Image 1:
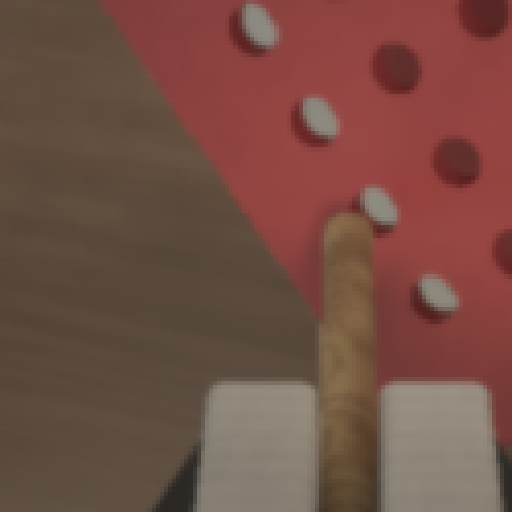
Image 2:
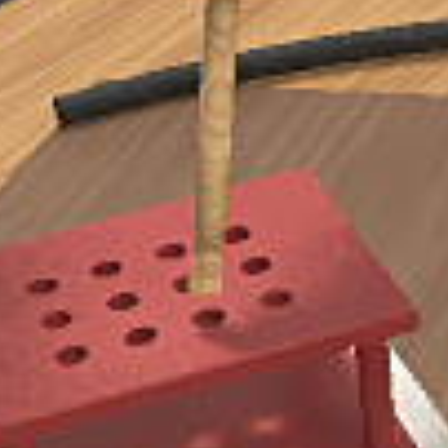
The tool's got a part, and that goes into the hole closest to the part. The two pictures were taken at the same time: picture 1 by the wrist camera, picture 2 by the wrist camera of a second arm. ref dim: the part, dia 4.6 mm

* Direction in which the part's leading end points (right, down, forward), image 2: [-0.05, 0.94, 0.33]
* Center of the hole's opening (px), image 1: (374, 212)
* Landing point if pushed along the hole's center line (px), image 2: (209, 320)
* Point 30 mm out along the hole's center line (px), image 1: (253, 336)
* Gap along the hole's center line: 0.0051 m
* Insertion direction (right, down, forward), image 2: [0.15, 0.79, 0.60]
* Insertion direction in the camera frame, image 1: [0.36, -0.49, 0.79]
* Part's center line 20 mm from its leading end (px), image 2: (213, 151)
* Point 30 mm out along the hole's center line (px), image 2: (179, 132)
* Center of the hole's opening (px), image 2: (208, 317)
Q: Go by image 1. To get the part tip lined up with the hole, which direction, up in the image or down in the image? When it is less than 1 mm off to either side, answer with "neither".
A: neither
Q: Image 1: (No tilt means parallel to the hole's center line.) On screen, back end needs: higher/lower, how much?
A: Higher, 3.6°
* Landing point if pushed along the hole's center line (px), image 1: (366, 215)
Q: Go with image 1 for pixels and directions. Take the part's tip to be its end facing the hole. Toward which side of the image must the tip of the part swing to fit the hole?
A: Right
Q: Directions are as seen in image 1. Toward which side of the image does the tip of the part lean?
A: Left
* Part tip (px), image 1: (348, 234)
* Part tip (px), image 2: (204, 291)
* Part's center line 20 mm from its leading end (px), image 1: (348, 336)
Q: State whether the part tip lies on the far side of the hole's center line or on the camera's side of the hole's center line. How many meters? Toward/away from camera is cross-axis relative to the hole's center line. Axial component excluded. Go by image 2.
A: 0.0009 m to the camera's side
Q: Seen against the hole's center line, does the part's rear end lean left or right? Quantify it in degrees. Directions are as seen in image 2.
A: 12.1 degrees right
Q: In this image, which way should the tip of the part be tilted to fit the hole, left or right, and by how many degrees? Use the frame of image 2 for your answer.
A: Right, 12.1 degrees
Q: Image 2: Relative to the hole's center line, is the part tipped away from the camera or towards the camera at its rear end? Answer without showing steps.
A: Away
